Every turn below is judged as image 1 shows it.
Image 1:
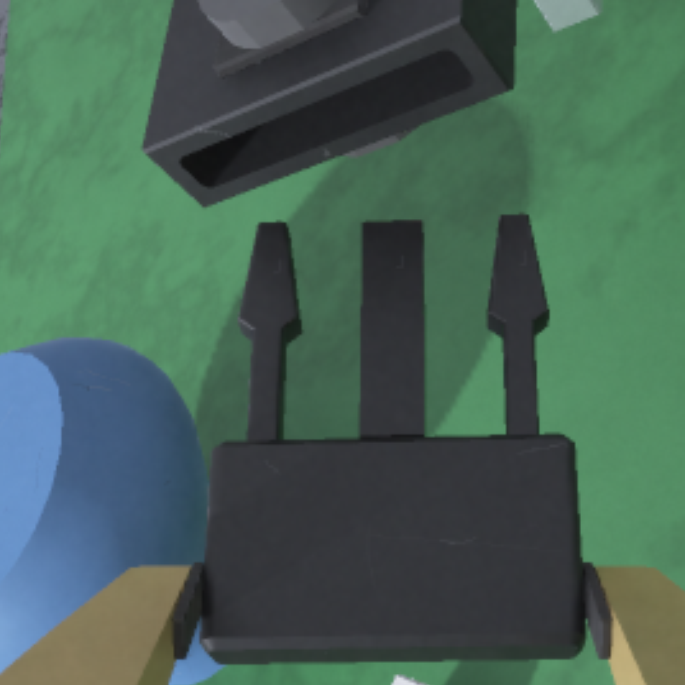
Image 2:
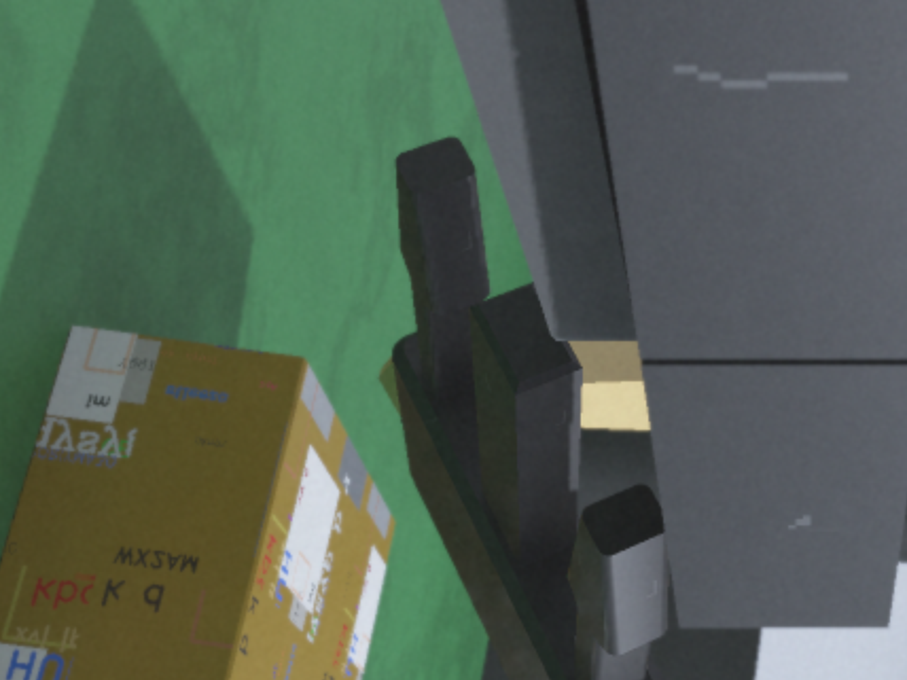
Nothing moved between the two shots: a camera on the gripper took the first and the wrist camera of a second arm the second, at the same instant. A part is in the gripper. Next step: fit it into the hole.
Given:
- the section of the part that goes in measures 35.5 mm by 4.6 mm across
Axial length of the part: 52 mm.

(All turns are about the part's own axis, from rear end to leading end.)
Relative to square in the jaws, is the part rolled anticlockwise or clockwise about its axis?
Anticlockwise
